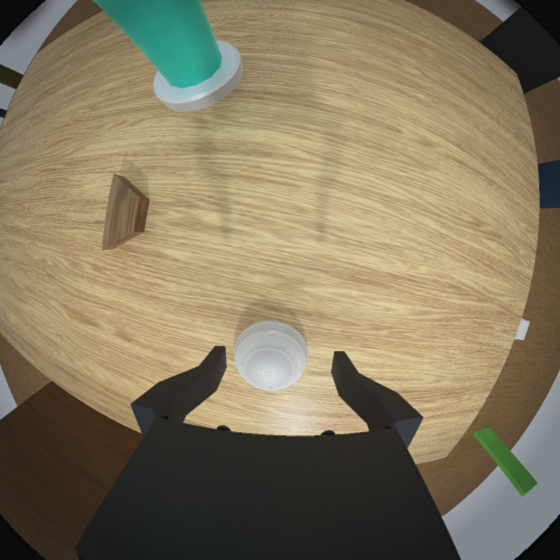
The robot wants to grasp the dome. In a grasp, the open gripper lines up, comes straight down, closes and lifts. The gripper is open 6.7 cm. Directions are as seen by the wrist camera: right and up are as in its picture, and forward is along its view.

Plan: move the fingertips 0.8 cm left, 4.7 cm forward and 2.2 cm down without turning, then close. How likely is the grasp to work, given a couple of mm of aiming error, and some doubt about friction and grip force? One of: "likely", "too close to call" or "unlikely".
unlikely
